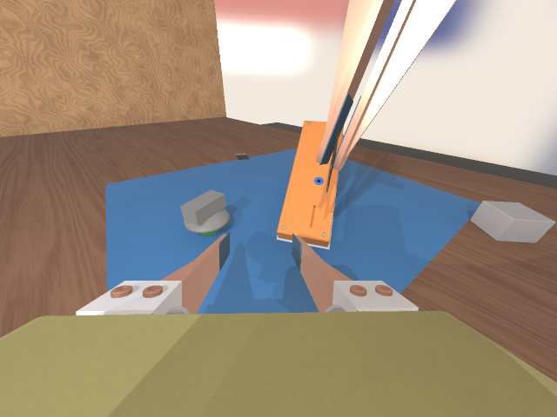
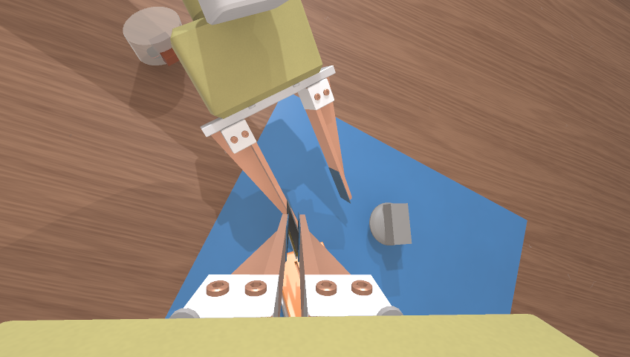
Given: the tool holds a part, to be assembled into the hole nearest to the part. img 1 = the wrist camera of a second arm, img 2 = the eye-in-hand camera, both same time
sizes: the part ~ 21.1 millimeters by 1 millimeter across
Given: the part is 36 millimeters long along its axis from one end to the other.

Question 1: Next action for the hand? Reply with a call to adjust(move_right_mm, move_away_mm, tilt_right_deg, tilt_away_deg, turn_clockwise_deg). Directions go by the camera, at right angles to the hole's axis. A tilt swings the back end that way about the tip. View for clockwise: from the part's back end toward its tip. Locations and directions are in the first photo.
adjust(-7.0, 0.8, 0, -2, 0)
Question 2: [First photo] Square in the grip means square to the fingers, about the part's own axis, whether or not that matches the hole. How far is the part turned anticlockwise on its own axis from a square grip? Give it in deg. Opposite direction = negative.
19
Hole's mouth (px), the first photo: [313, 215]
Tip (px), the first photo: [328, 181]
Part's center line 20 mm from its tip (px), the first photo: [332, 159]
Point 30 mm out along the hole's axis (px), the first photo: [314, 199]
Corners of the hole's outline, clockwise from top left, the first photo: [313, 205], [315, 205], [312, 227], [310, 226]
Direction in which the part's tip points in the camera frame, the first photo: [0.09, 0.48, 0.87]
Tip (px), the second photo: [291, 243]
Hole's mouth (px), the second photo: [299, 273]
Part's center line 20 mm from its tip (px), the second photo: [292, 229]
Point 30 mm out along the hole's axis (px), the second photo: [301, 258]
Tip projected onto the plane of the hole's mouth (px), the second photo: [291, 275]
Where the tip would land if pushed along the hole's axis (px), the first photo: [320, 218]
